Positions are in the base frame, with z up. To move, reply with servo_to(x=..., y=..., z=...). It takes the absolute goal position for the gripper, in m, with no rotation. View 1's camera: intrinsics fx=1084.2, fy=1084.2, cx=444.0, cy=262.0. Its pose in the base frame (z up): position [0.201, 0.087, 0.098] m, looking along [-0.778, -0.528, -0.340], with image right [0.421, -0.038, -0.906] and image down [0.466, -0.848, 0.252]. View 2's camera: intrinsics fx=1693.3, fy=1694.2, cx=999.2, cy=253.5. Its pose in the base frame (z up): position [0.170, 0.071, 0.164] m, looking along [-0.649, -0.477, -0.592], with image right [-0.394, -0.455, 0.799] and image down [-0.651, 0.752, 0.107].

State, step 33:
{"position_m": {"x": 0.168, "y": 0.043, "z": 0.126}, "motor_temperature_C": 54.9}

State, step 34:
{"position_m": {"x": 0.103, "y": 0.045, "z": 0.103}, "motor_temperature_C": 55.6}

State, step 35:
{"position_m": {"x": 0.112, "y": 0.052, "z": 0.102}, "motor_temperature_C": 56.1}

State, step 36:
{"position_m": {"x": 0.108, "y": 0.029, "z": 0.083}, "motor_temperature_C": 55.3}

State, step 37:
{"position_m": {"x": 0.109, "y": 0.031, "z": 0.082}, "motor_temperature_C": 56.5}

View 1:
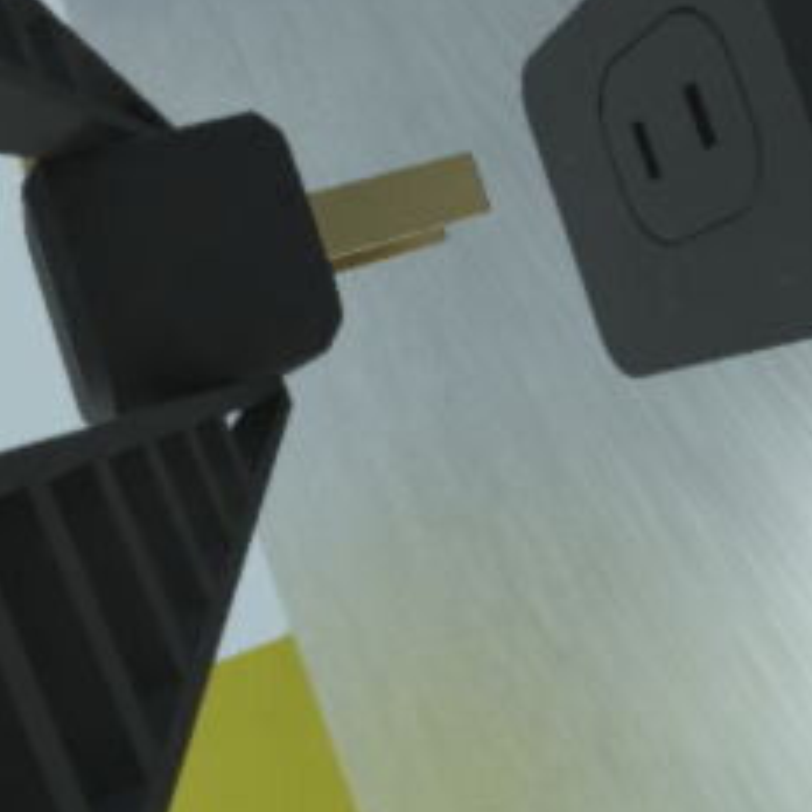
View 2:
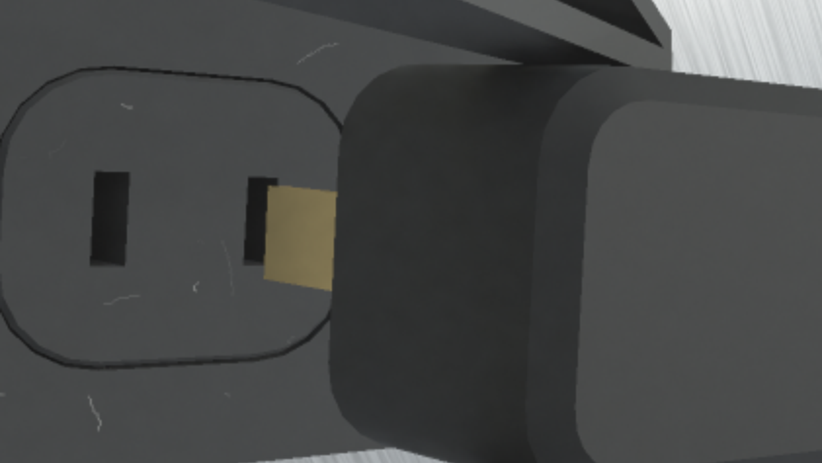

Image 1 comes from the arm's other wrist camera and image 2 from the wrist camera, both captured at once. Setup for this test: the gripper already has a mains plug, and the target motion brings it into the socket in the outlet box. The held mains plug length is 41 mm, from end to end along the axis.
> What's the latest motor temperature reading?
56.5 C
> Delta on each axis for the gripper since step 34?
{"x": 0.006, "y": -0.014, "z": -0.021}
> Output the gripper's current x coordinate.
0.109
